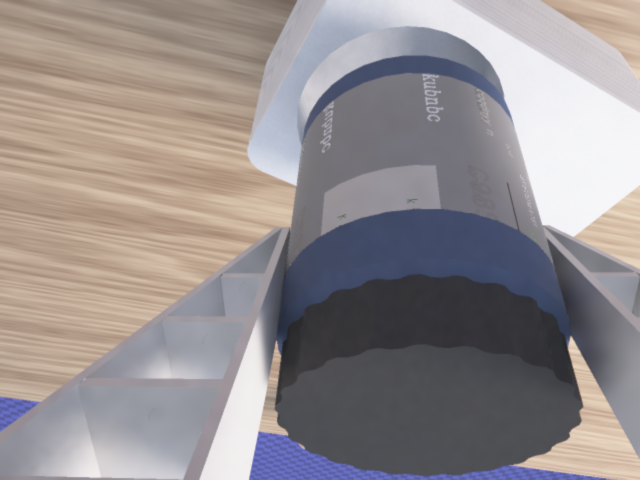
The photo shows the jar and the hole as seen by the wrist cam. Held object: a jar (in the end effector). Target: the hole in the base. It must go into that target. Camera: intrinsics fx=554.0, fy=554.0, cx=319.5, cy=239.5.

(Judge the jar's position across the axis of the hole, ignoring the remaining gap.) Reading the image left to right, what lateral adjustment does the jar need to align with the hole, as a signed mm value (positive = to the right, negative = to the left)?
-1.1 mm
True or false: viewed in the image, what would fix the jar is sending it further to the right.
False
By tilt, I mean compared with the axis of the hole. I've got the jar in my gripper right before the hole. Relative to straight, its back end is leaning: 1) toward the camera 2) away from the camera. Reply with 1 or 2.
2
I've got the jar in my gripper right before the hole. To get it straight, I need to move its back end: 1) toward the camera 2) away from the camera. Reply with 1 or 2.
1
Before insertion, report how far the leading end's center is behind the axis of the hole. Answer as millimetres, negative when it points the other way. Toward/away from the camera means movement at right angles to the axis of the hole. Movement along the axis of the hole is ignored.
-1.5
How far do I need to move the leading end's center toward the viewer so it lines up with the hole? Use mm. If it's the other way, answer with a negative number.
-1.5
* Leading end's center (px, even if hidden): (405, 144)
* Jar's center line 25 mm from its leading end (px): (409, 214)
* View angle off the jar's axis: 39°
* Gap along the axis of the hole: 10.9 mm
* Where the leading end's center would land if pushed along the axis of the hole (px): (402, 120)
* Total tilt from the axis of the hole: 2°
